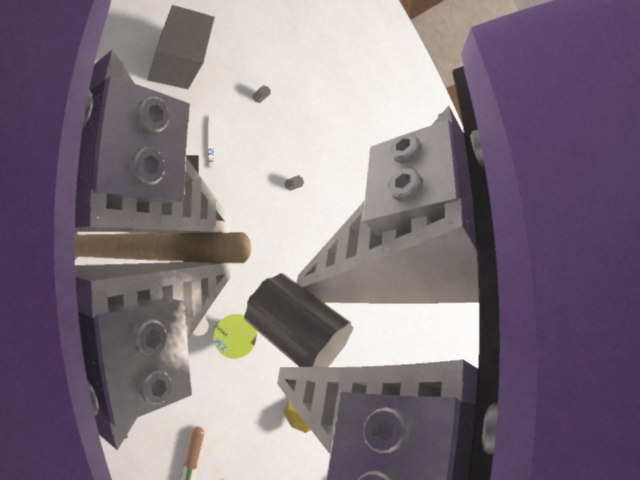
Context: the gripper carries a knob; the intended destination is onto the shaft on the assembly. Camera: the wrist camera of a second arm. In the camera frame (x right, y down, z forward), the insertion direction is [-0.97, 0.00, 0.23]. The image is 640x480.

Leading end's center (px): [266, 298]
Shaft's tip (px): [246, 247]
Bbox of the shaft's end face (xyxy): [241, 236, 251, 260]
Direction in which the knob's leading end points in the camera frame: [-0.76, -0.48, 0.45]
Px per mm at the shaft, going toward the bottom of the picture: 4.4
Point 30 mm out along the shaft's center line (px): [379, 248]
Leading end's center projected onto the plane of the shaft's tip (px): [251, 297]
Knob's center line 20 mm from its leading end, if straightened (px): [351, 302]
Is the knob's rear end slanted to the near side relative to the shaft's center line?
Yes
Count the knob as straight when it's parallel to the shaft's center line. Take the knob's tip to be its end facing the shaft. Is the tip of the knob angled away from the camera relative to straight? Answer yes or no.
yes
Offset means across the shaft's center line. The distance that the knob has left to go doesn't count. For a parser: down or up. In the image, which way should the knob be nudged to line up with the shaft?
up
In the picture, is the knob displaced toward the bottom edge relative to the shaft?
Yes
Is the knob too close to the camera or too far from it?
Too far
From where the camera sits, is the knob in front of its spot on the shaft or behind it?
behind
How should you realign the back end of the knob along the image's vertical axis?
Tilt it up
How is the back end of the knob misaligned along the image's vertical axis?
Tilted down
